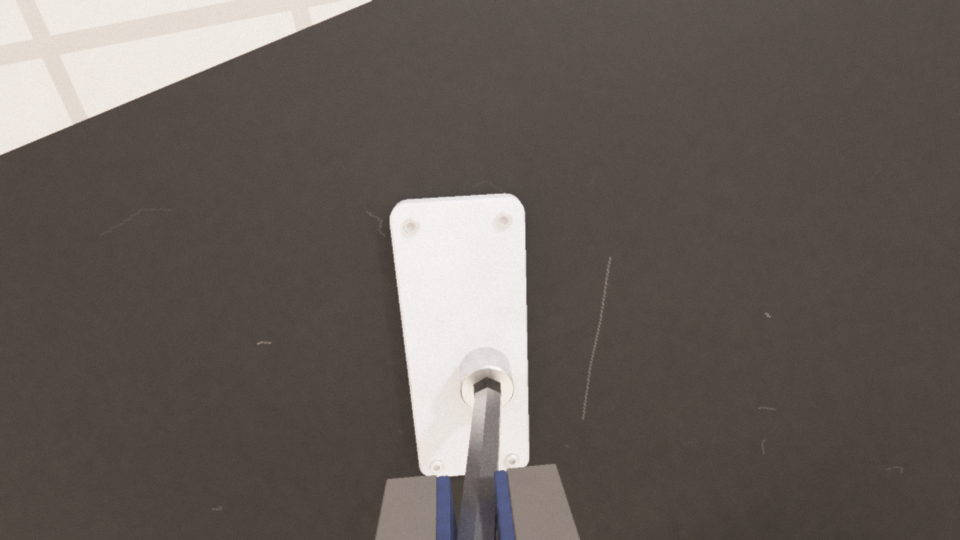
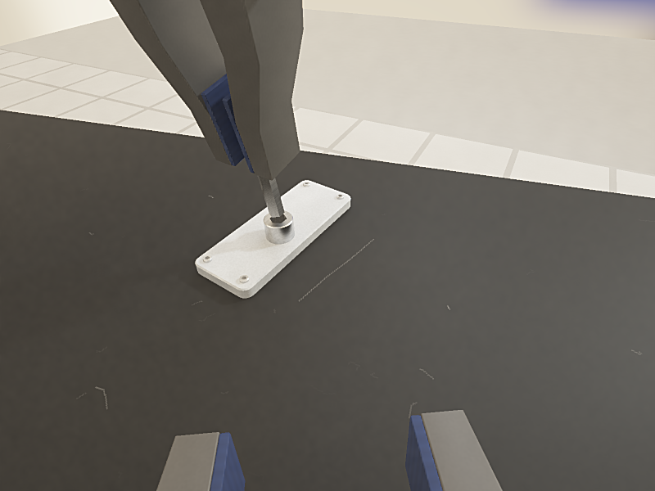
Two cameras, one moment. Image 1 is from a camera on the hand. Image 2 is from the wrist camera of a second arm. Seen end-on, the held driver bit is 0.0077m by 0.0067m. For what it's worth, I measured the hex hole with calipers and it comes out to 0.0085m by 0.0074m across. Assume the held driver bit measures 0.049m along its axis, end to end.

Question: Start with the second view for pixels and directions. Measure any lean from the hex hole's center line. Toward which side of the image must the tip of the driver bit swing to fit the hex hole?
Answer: Left
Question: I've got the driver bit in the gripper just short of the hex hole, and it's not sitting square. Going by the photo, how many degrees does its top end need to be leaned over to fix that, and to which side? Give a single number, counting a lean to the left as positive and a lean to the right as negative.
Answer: -8°
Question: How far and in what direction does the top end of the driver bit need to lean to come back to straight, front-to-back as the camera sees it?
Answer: 3° toward the camera
